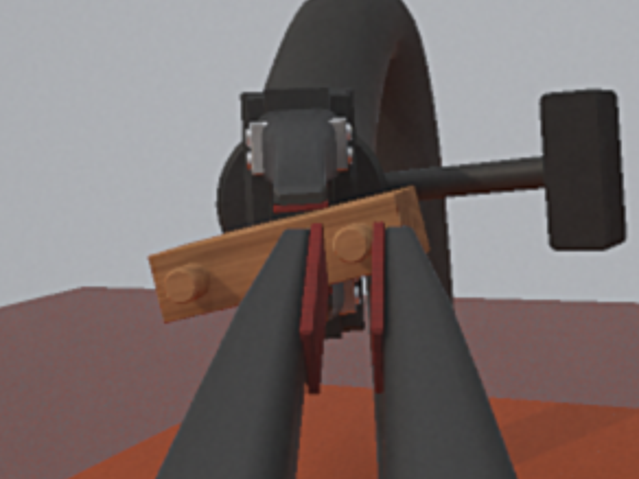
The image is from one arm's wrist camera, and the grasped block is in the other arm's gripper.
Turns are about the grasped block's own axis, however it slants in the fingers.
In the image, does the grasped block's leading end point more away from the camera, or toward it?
Toward
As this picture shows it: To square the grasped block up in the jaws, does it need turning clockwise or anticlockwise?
Clockwise
